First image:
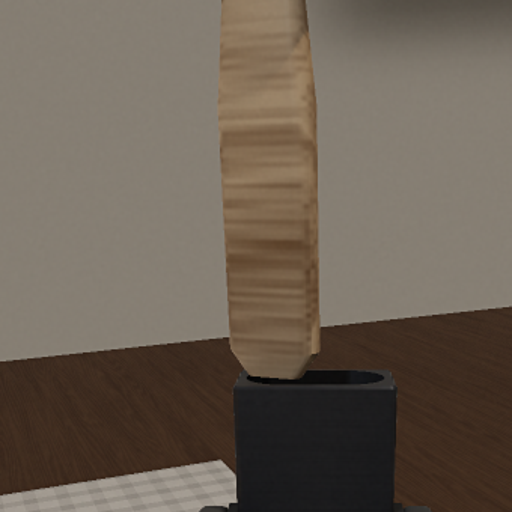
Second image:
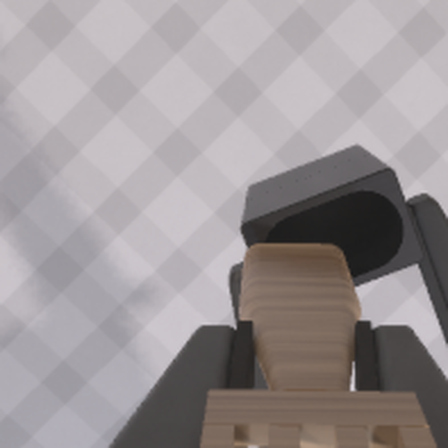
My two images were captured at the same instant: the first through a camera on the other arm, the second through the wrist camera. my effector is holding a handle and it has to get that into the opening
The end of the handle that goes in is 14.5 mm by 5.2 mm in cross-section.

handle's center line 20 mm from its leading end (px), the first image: (270, 239)
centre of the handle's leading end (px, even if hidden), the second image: (293, 256)
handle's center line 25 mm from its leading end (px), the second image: (297, 290)

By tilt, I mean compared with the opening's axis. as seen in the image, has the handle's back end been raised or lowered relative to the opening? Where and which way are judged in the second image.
it's been lowered.

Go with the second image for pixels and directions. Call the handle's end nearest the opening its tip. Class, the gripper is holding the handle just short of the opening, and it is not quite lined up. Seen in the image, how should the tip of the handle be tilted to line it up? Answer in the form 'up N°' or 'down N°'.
down 2°
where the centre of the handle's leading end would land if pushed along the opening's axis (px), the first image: (275, 377)
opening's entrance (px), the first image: (315, 377)

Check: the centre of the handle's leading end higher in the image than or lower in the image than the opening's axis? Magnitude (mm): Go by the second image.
2 mm lower

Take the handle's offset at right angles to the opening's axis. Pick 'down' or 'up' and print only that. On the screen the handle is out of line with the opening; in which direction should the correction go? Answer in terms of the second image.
up
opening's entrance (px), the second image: (333, 242)
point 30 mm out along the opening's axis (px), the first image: (314, 166)
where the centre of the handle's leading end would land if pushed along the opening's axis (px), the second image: (293, 256)
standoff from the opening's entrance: 0 mm

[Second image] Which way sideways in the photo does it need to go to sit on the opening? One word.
right

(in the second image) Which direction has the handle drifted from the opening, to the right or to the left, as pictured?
It has drifted to the left.
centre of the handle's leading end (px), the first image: (275, 375)

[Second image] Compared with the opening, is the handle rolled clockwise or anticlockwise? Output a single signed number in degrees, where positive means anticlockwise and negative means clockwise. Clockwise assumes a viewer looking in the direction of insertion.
-22

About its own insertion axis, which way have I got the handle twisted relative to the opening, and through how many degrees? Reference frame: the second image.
Clockwise, through 22 degrees.
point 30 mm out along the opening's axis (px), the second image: (345, 273)

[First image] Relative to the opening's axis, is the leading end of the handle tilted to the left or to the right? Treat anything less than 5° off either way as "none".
none
